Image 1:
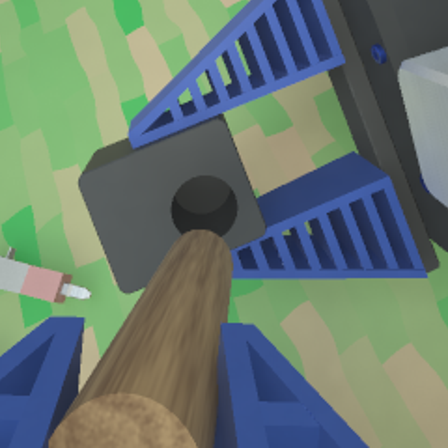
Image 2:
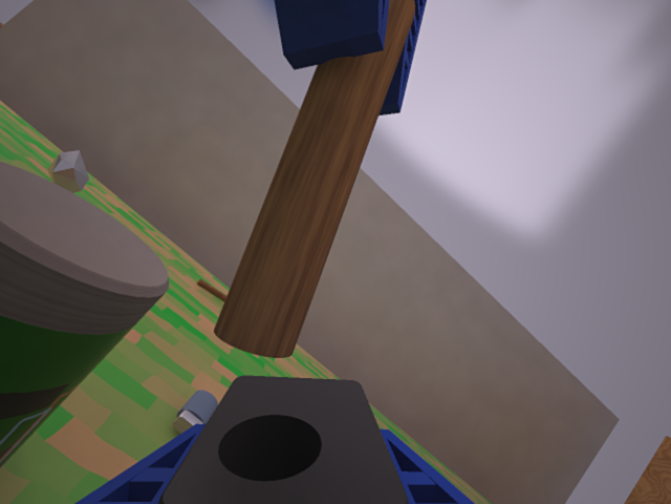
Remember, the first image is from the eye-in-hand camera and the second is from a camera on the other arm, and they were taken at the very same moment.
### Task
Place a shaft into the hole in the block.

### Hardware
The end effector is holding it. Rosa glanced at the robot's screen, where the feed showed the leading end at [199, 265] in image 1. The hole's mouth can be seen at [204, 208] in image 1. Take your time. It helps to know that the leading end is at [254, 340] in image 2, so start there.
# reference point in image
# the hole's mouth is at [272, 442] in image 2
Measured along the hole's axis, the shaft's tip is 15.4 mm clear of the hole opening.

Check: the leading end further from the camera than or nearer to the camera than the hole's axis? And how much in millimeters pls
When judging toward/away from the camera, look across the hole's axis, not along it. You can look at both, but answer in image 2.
4.3 mm further
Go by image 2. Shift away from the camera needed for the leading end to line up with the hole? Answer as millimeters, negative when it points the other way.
-4.3
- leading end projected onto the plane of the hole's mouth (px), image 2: [246, 427]
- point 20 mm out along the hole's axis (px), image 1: [208, 247]
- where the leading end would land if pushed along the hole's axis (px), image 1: [197, 233]
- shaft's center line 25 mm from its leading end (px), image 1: [185, 305]
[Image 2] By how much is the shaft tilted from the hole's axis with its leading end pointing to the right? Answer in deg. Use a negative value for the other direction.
-15.4
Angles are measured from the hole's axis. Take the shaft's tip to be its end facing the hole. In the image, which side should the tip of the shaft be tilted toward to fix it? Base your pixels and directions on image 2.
Right
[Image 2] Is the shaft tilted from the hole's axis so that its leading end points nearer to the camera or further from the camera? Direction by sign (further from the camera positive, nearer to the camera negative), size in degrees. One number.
-0.2
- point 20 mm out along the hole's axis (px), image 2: [282, 320]
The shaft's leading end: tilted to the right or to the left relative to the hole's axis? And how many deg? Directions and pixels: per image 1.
6.1 degrees right
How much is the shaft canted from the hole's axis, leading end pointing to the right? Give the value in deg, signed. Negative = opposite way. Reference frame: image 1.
6.1
